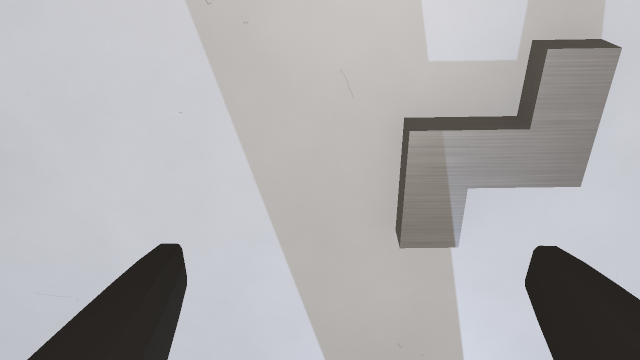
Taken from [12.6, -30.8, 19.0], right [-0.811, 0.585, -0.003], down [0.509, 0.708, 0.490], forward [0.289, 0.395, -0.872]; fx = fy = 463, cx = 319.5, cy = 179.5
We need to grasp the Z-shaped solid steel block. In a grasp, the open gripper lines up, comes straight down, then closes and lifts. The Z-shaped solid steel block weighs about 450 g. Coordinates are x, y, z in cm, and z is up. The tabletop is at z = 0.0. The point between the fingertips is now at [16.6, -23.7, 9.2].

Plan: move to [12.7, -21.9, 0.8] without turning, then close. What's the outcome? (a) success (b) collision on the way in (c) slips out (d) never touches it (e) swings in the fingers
b

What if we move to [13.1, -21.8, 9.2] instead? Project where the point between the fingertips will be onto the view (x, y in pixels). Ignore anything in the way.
[508, 247]

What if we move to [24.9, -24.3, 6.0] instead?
[160, 298]
